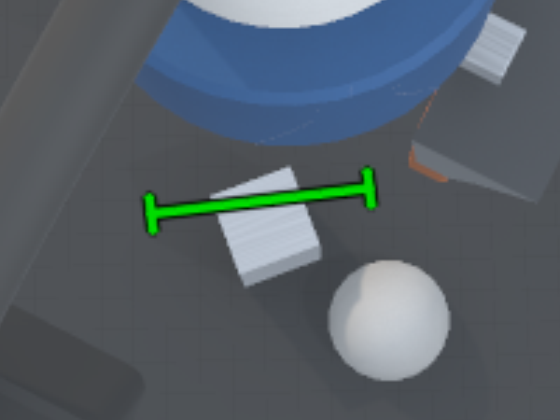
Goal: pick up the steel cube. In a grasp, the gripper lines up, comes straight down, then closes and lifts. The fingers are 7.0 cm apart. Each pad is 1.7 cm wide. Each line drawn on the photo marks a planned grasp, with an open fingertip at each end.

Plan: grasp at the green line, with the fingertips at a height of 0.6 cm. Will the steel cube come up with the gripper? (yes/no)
yes
